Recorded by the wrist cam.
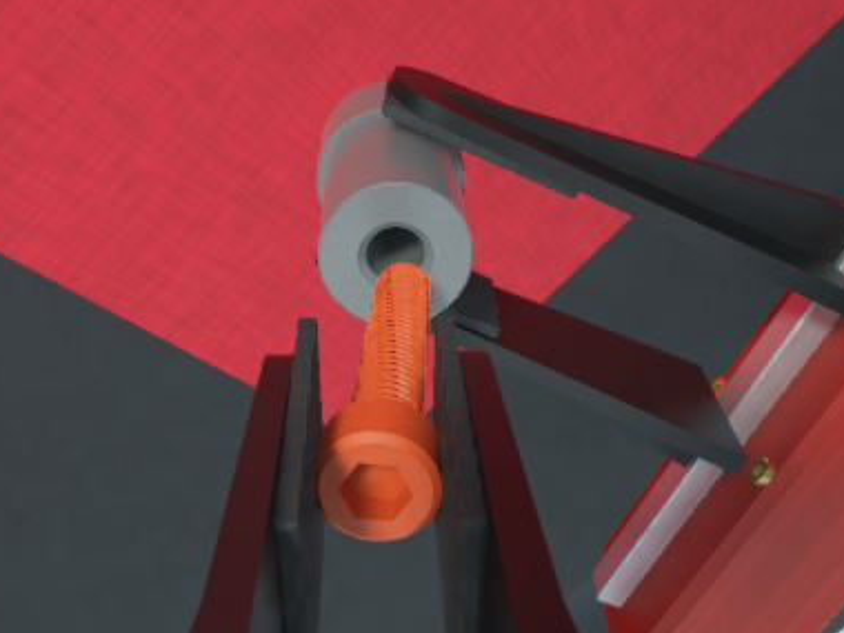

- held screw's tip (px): (403, 288)
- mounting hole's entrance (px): (395, 258)
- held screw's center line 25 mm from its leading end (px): (392, 368)
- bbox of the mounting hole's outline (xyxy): [365, 230, 425, 285]
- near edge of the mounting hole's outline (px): (393, 230)
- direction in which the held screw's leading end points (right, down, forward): [0.09, -0.48, 0.87]
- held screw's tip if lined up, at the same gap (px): (396, 276)
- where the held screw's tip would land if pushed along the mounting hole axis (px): (402, 269)
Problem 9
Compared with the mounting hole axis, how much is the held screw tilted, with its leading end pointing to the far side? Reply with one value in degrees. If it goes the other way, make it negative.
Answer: 4.0
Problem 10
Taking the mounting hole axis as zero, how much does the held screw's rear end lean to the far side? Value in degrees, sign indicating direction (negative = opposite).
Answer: -4.0
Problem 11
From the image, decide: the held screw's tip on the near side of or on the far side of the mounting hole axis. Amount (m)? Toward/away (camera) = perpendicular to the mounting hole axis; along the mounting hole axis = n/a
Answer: 0.0019 m to the far side
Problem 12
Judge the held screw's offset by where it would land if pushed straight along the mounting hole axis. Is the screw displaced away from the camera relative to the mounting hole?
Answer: Yes
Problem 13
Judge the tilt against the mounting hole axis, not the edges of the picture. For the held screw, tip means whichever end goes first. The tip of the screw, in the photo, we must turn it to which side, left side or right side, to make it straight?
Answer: left
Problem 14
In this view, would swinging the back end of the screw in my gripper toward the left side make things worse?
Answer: Yes
